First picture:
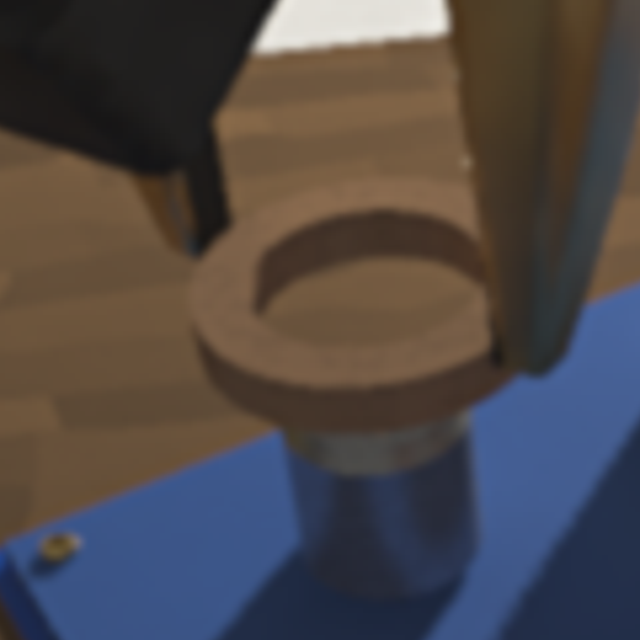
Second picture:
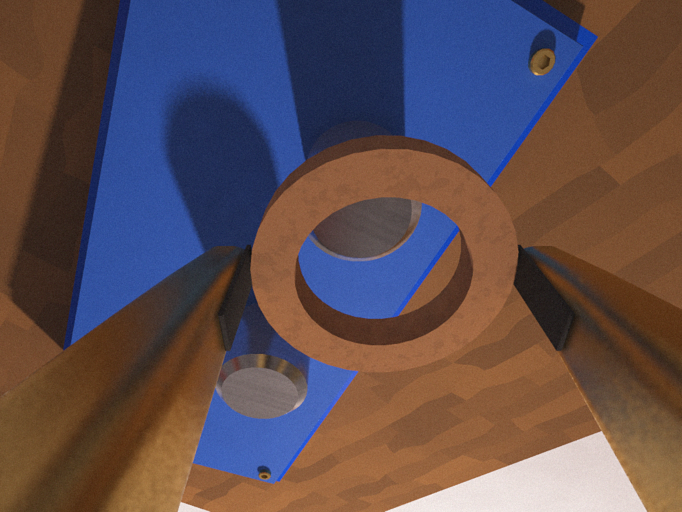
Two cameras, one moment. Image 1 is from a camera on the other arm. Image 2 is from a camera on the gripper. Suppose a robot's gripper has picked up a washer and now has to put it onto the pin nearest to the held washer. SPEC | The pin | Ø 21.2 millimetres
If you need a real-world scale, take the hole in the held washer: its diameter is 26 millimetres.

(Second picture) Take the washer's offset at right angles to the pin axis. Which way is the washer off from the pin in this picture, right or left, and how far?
Right, 2.2 mm
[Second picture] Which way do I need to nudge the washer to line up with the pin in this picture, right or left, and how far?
Left, 2.2 mm
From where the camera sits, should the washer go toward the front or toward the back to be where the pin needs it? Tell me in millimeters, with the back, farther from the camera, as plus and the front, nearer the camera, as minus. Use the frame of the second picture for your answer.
-5.1 mm
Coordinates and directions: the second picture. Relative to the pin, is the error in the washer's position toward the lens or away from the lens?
Away from the lens
